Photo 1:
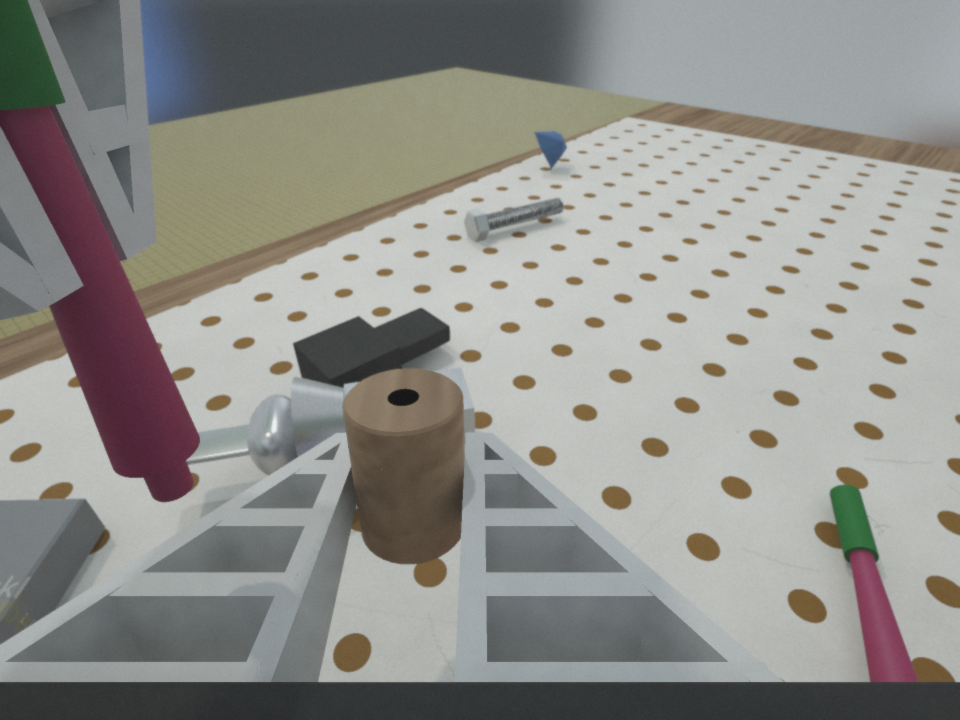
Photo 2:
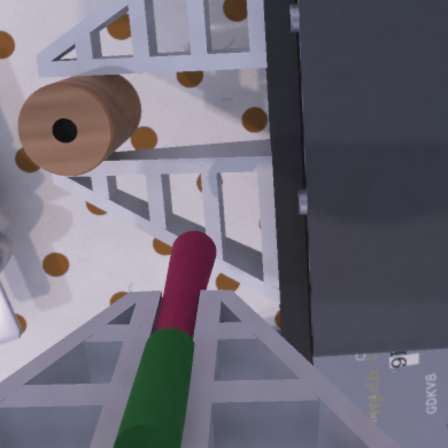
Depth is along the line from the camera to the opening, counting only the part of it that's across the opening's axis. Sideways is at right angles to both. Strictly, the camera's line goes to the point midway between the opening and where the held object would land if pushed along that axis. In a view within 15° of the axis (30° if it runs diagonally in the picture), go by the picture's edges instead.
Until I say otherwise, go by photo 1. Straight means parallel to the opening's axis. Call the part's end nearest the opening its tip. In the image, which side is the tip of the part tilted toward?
Right
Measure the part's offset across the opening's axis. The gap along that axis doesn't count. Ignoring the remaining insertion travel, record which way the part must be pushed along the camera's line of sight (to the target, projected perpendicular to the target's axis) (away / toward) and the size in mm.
Away, 12.8 mm
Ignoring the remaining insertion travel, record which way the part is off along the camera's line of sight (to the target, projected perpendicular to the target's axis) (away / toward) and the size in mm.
Toward, 12.8 mm
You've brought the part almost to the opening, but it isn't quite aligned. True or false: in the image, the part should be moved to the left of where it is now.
False
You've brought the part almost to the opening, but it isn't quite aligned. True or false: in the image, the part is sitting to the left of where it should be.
True
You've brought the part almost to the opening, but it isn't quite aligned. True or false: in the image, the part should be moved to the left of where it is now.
False
